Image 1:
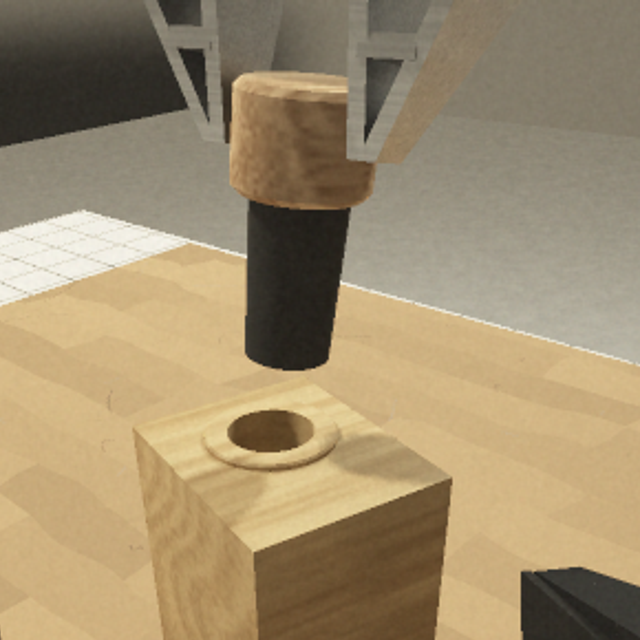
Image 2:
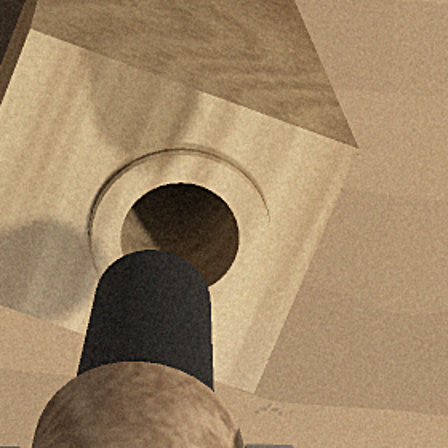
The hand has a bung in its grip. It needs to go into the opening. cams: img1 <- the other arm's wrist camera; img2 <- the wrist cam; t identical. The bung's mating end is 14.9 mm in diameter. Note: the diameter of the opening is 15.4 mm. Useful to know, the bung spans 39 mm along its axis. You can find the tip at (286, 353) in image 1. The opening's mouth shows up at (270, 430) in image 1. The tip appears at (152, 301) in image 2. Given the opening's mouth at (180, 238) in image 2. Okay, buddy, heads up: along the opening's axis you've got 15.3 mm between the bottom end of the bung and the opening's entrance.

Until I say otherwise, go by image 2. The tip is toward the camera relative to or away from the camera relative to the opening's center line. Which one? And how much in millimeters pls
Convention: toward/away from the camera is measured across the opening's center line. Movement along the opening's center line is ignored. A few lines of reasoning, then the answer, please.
Image 2: tip at (152, 301), opening at (180, 238)
Image 1: tip at (286, 353), opening at (270, 430)
Let g be the gap along the axis, d the offset away from image 2's camera, and s the offset to the right in image 2
s ≈ -3.8 mm
In image 2 it looks 6.8 mm out along the axis: 0.45 g + 0.89 d + 0.02 s = 6.8
In image 1 it looks 12.3 mm out along the axis: 0.88 g + 0.39 d + 0.29 s = 12.3
Solving: g = 15.2 mm, d = 0.0 mm
=> 0.0 mm
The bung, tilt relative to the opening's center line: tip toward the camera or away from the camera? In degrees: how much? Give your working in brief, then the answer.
If it were straight, the bung would be seen about 29° from end-on
It's seen about 33° from end-on
Its back end leans 33 - 29 = 4° away from the camera, so its tip points toward the camera
=> Toward, 4 degrees
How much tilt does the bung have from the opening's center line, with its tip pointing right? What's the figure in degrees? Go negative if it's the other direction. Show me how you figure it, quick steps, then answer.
Tip at (152, 301)
20 mm back along its center line: (142, 415)
If it were straight, that would be at (156, 402)
The difference has a component of 14.6 px left
At about 9.75 px/mm, that's 14.6 / 9.75 = 1.5 mm
Its back end leans asin(1.5 / 20) = 4° that way, so its tip points right
=> 4
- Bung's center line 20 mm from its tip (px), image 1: (297, 226)
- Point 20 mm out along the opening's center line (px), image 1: (266, 320)
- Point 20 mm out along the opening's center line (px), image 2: (186, 320)
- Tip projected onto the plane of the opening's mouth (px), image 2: (150, 241)
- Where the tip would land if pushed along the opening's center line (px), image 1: (288, 435)
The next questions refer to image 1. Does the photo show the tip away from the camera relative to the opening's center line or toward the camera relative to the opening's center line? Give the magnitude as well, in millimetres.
Toward, 2.2 mm
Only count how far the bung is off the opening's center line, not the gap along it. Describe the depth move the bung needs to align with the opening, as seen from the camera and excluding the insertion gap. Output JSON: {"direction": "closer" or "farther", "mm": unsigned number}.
{"direction": "farther", "mm": 2.2}
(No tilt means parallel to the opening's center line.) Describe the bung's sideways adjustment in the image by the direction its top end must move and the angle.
Left, 6°
